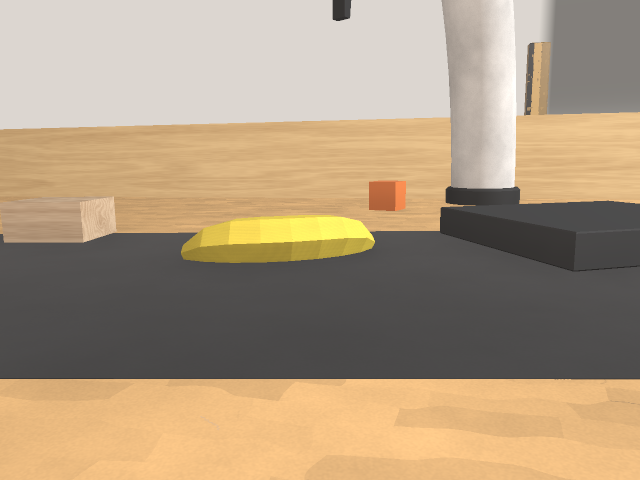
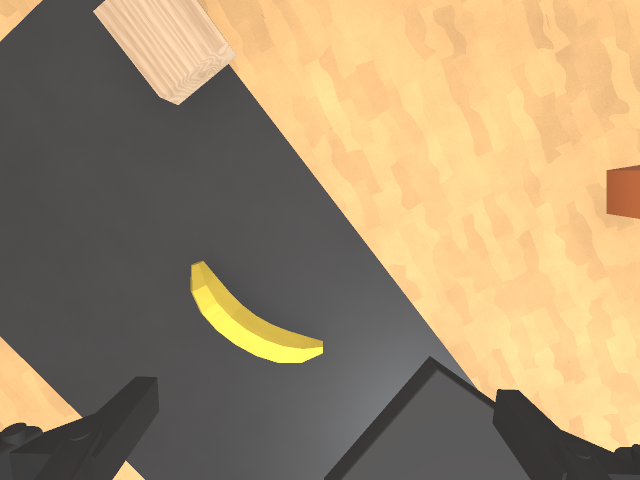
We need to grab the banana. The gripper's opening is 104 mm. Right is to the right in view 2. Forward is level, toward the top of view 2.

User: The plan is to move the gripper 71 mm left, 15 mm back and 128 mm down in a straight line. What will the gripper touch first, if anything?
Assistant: Nothing
